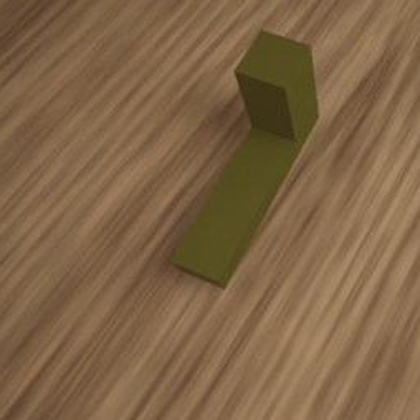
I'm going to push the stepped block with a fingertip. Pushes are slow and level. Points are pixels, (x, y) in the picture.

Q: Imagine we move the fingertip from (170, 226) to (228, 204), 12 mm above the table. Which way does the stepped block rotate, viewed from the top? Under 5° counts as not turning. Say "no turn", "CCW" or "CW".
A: CCW

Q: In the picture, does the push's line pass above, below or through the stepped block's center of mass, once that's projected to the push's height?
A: Below it

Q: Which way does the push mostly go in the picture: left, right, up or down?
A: right
